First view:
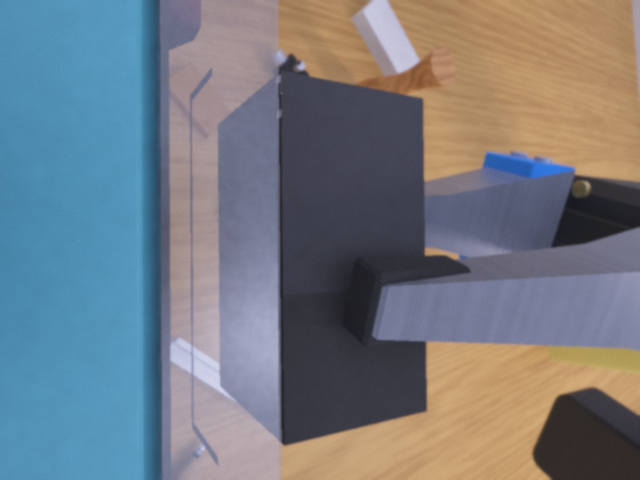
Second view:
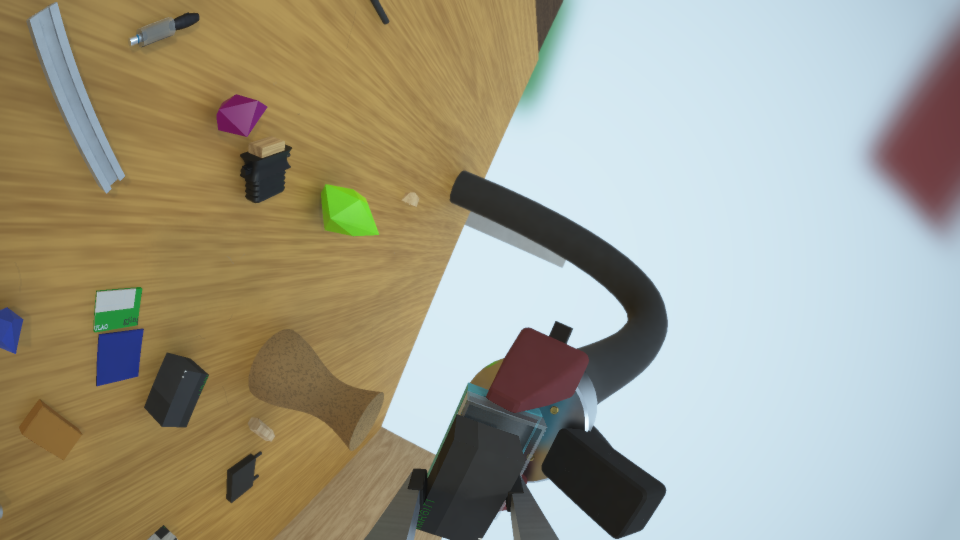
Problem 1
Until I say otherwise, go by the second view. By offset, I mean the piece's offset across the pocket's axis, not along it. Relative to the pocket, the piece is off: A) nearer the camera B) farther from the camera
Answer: A
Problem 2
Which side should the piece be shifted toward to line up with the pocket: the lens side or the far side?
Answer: the far side
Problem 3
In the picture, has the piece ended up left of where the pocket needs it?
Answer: Yes
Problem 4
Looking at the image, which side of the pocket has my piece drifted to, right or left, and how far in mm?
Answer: Left, 7 mm
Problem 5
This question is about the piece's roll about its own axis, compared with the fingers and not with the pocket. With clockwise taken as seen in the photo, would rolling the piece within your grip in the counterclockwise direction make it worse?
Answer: No
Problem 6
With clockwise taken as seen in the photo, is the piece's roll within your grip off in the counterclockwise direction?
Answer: No
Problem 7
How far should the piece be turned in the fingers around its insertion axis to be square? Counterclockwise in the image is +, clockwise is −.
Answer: 20.2°
